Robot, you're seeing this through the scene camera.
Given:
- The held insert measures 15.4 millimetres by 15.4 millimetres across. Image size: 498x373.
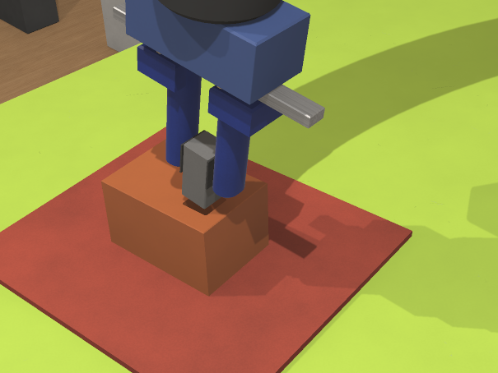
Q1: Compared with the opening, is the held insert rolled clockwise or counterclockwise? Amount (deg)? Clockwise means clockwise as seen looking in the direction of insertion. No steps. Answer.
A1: Clockwise, 1 degree
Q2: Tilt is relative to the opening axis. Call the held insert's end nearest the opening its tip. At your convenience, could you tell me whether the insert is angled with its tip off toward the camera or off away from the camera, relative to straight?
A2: Away
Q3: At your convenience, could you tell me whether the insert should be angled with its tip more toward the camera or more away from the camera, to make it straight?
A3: Toward
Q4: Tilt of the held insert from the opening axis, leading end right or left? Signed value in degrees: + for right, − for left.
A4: -6
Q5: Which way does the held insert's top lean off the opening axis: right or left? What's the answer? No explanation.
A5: Right
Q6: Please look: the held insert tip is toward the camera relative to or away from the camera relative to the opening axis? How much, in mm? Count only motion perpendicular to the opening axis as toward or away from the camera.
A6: Away, 0.9 mm
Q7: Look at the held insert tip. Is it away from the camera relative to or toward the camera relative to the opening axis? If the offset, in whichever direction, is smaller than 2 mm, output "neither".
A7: neither
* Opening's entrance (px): (204, 201)
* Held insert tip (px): (203, 193)
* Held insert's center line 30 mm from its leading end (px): (206, 146)
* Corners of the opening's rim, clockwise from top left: (181, 203), (202, 188), (227, 199), (206, 215)
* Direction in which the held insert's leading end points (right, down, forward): [-0.09, 0.74, 0.66]
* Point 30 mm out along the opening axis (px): (200, 150)
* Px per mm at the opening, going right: 2.1
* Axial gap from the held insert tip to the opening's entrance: 4.2 mm
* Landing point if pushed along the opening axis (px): (204, 200)
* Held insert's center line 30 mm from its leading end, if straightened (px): (199, 142)
